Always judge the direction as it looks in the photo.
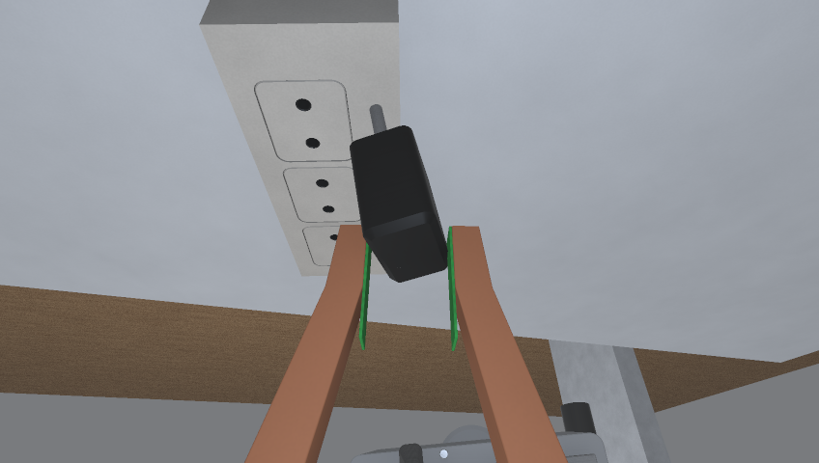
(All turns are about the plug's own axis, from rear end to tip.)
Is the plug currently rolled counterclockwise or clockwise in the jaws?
counterclockwise
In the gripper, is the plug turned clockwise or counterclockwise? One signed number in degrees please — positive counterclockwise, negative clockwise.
14
